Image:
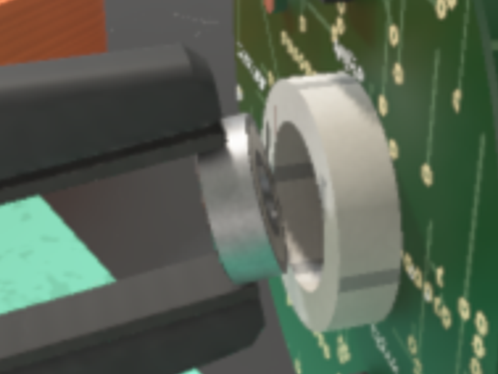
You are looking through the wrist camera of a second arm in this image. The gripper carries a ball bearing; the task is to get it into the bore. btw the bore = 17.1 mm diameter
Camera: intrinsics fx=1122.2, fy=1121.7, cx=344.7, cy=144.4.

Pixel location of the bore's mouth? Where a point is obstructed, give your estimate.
[297, 205]

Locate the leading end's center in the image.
[267, 193]

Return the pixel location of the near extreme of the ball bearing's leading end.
[256, 197]

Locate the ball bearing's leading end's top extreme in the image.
[248, 113]

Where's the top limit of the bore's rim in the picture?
[284, 121]

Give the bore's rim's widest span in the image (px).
171

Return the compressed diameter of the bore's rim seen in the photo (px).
46

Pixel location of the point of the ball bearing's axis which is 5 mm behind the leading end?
[217, 204]

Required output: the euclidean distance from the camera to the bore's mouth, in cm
11.2 cm

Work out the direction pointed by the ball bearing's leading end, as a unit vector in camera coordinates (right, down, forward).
[0.97, -0.23, -0.05]

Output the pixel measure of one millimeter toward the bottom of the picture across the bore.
10.1

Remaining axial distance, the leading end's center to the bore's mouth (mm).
3.1 mm

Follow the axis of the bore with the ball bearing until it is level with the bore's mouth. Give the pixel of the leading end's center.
[297, 188]

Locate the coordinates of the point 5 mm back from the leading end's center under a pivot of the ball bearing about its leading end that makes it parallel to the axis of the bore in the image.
[217, 200]

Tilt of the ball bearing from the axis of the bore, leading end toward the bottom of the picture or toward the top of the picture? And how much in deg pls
5 degrees up

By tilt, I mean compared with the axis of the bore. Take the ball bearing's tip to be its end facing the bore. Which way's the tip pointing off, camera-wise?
Toward the camera.

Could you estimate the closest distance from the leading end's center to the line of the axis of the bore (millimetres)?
2.0
